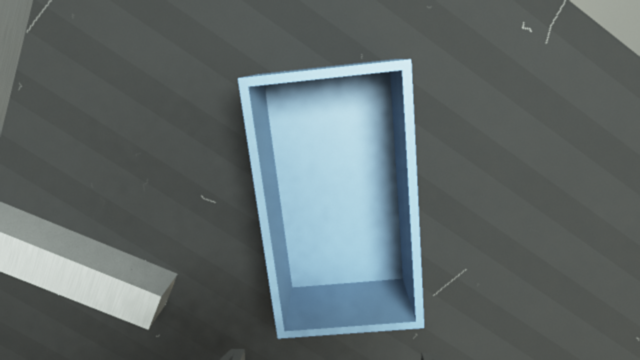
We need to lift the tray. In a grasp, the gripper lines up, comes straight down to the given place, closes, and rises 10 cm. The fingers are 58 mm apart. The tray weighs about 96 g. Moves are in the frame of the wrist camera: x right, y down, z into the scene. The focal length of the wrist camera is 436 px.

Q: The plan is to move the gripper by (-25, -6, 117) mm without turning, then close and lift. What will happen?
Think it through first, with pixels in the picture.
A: Open fingertips: (236, 267) and (332, 268)
Their height above the table: 13 mm
Way in: clear.
The fingers overlap it by 36 mm from their tips.
Width at the pads: 4 mm
Once gripped, the pads press on it head-on.
Weight: about 96 g
Center of mass: (337, 193), 58 mm horizontally from the middle of where it's gripped
The pads can hold that.
Answer: It's held firmly, and lifts cleanly.

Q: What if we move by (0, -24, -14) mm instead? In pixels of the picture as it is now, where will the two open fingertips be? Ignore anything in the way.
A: (236, 295) and (432, 298)

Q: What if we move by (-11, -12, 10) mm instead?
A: (219, 312) and (383, 315)
